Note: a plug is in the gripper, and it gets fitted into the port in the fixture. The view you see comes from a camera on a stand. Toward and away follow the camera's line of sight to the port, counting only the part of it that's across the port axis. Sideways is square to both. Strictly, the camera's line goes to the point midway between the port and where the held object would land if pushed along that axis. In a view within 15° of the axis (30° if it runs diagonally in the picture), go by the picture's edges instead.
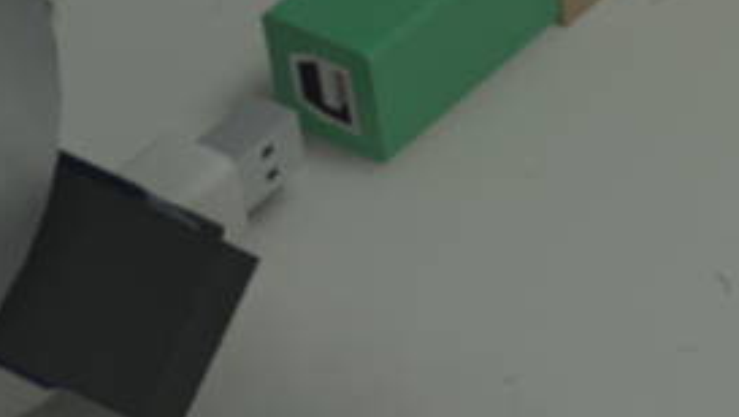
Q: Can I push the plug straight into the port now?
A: Yes. It's lined up and straight, so guide it straight in.
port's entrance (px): (323, 89)
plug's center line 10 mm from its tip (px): (220, 172)
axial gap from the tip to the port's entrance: 8.0 mm
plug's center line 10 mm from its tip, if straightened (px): (220, 172)
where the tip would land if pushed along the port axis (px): (323, 89)
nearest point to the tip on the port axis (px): (279, 125)
